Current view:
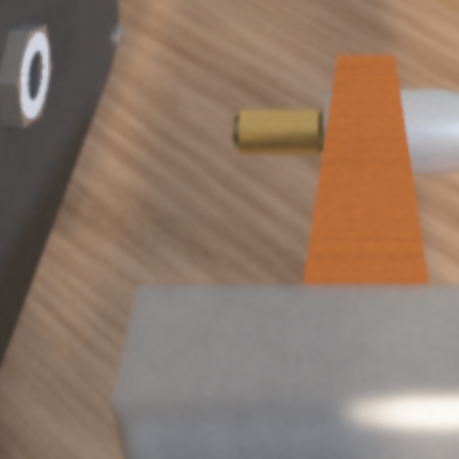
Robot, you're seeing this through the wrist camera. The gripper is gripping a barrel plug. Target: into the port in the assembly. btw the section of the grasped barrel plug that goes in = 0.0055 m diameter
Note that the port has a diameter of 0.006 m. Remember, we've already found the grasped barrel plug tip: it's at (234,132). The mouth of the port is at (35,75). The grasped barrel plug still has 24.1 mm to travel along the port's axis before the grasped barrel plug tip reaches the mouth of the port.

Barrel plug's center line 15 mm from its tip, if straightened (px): (357,140)

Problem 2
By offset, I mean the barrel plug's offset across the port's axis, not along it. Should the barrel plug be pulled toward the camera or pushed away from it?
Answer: pulled

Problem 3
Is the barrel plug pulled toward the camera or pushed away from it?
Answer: pushed
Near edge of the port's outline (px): (27,74)
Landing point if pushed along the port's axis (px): (36,118)

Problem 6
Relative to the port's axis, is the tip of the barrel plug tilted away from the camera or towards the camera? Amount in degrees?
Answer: 1.0 degrees away
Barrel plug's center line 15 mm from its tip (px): (358,132)

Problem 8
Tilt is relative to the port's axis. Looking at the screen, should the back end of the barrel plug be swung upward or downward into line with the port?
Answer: downward

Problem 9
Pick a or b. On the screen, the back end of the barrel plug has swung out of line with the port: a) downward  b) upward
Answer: b
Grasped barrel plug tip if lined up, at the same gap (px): (236,89)
